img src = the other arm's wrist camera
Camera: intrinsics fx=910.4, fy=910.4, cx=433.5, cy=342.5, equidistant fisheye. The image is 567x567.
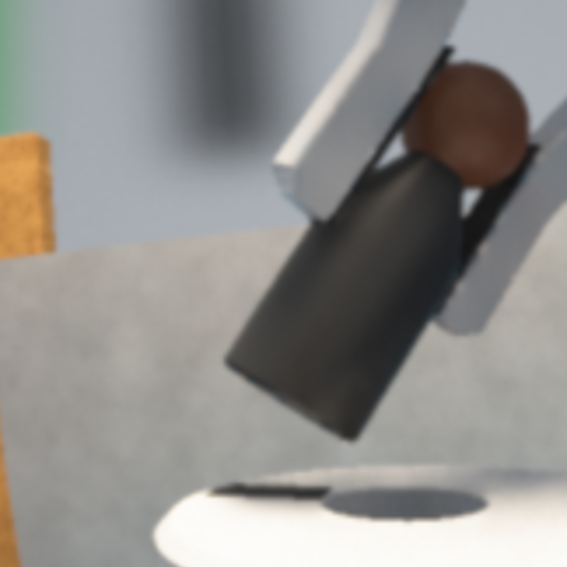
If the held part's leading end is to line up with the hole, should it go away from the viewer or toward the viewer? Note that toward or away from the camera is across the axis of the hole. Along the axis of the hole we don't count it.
Toward
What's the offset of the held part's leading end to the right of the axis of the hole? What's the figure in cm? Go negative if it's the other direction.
-1.24
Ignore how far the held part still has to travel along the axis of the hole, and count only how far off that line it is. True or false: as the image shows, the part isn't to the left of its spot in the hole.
False
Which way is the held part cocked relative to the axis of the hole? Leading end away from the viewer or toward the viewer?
Toward
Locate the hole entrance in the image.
(404, 503)
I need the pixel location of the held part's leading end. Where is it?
(287, 405)
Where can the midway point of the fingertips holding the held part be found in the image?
(375, 269)
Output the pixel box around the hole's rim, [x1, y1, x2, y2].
[320, 487, 488, 522]
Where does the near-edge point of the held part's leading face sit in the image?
(288, 403)
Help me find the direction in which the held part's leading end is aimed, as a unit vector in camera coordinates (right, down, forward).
[-0.51, 0.84, -0.17]
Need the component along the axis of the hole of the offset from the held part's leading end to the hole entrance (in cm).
1.00 cm
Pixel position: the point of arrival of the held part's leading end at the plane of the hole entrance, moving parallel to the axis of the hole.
(288, 496)
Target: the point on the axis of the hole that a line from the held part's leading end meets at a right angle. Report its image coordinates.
(404, 408)
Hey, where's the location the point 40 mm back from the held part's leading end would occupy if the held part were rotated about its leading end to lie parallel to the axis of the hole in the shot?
(292, 39)
